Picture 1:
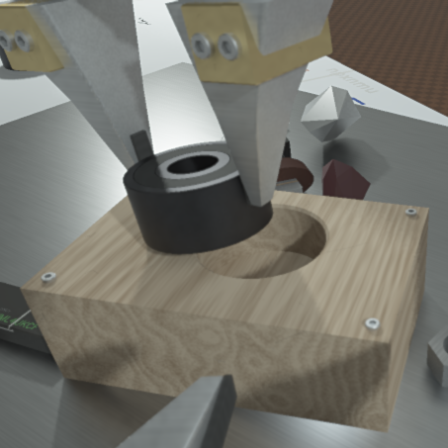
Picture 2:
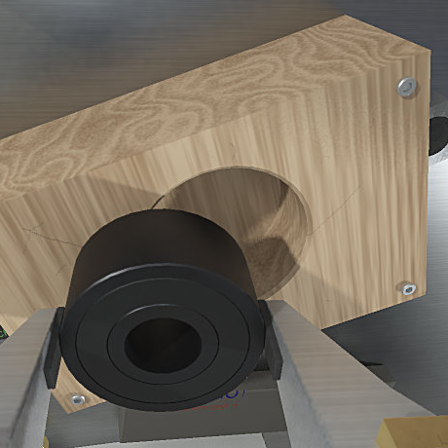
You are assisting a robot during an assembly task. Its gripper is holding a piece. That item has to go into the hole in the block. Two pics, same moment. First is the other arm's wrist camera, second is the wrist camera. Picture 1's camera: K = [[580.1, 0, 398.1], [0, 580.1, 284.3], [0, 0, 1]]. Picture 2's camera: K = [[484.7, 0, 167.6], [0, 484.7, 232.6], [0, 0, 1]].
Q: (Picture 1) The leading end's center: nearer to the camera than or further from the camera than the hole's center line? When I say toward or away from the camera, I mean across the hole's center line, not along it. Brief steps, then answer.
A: Picture 1: leading end at (209, 221), hole at (261, 237)
Picture 2: leading end at (161, 284), hole at (224, 248)
Let g be the gap along the axis, d the offset away from picture 1's camera, and s the offset to the right in picture 1
s ≈ -15.2 mm
In picture 1 it looks 7.2 mm out along the axis: 0.84 g + 0.54 d + 0.03 s = 7.2
In picture 2 it looks 2.0 mm out along the axis: 0.63 g - 0.71 d - 0.31 s = 2.0
Solving: g = 4.2 mm, d = 7.6 mm
Answer: further
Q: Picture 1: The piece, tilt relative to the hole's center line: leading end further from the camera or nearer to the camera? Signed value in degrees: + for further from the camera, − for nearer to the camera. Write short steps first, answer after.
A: If it were straight, the piece would be seen about 59° from end-on
It's seen about 66° from end-on
Its rear end leans 66 - 59 = 7° further from the camera, so its leading end points nearer to the camera
Answer: -7
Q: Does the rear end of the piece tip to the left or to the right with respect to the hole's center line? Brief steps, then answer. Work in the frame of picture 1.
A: Leading end at (209, 221)
10 mm back along its center line: (201, 193)
If it were straight, that would be at (203, 194)
The difference has a component of 2.2 px to the left
At about 3.33 px/mm, that's 2.2 / 3.33 = 0.7 mm
Its rear end leans asin(0.7 / 10) = 4° that way, so its leading end points to the right
Answer: left
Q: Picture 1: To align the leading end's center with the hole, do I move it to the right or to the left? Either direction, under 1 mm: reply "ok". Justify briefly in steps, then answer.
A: Leading end at (209, 221), hole at (261, 237)
Gap along the axis ≈ 4.2 mm
Pushed straight in, it lands at (211, 232)
Its miss has a component of 48.0 px to the left
Scale that way ≈ 3.16 px/mm
Offset = 48.0 / 3.16 = 15.2 mm
Answer: right
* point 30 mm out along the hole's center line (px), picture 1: (248, 152)
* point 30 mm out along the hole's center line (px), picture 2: (264, 341)
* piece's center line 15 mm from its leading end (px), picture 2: (162, 330)
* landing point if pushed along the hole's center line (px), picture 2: (158, 273)
